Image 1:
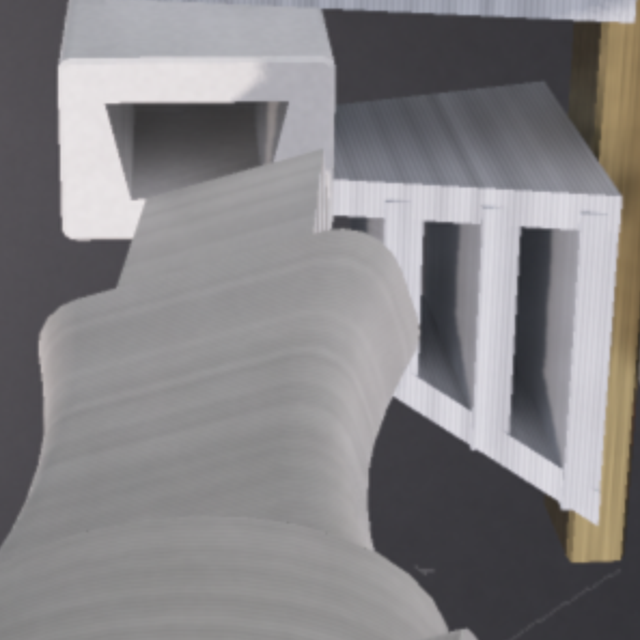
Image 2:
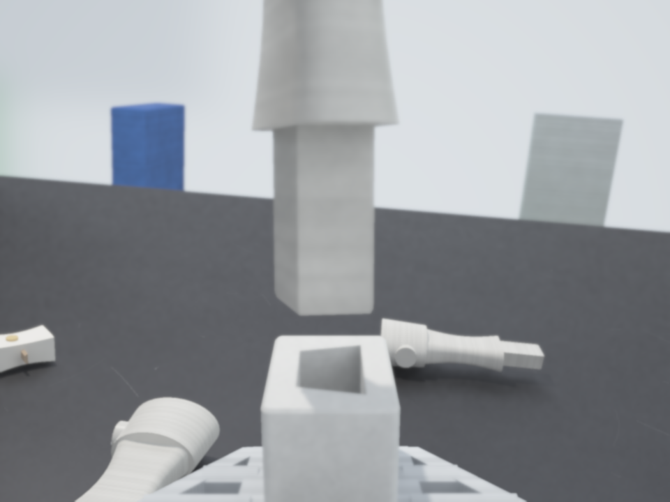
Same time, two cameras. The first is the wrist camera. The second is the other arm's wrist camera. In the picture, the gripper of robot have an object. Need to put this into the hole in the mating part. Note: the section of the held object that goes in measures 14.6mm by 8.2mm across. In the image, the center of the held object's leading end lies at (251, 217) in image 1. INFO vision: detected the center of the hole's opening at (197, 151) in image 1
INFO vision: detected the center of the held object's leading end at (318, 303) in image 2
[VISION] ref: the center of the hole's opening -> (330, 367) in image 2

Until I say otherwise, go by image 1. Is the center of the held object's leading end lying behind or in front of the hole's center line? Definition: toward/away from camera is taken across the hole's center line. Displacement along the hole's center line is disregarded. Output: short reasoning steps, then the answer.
Image 1: tip at (251, 217), hole at (197, 151)
Image 2: tip at (318, 303), hole at (330, 367)
Let g be the gap along the axis, d the offset away from image 1's camera, and s the offset to the right in image 1
s ≈ 4.0 mm
In image 1 it looks 5.3 mm out along the axis: 0.37 g + 0.93 d - 0.03 s = 5.3
In image 2 it looks 7.7 mm out along the axis: 0.91 g - 0.03 d - 0.42 s = 7.7
Solving: g = 10.4 mm, d = 1.7 mm
Answer: behind
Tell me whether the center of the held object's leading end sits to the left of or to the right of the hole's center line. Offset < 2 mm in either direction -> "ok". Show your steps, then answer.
Tip at (251, 217), hole at (197, 151)
Gap along the axis ≈ 10.4 mm
Pushed straight in, it lands at (246, 166)
Its miss has a component of 48.1 px to the right
Scale that way ≈ 12.06 px/mm
Offset = 48.1 / 12.06 = 4.0 mm
Answer: right
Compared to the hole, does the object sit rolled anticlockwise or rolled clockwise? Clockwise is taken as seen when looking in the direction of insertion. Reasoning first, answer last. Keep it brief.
Across its tip, its midline runs from (169, 240) to (334, 194)
Matched to the hole, that would run from (164, 214) to (338, 220)
So it's rolled about 19° anticlockwise
Answer: anticlockwise
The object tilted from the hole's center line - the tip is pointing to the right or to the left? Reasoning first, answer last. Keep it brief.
Tip at (251, 217)
50 mm back along its center line: (179, 584)
If it were straight, that would be at (287, 586)
The difference has a component of 107.5 px to the left
At about 18.26 px/mm, that's 107.5 / 18.26 = 5.9 mm
Its back end leans asin(5.9 / 50) = 7° that way, so its tip points to the right
Answer: right
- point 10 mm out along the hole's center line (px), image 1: (198, 198)
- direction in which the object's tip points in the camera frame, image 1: [0.09, -0.34, 0.94]
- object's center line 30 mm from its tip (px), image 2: (317, 47)
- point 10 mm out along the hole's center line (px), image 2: (330, 295)
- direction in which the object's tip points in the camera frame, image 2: [0.00, 0.99, 0.14]
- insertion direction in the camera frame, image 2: [0.00, 0.97, 0.26]
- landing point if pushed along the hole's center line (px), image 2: (319, 381)
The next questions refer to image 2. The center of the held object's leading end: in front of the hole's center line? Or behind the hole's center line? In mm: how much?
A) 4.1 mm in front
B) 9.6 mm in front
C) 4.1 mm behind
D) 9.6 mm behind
A
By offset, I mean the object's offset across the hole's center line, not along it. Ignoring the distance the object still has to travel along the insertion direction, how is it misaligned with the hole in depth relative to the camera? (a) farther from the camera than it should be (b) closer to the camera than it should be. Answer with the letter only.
b
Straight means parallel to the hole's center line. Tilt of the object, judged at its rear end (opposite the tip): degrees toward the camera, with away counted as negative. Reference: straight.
-7°
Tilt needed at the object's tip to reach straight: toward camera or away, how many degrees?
Away, 7°
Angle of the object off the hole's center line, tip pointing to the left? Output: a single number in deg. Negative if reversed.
0
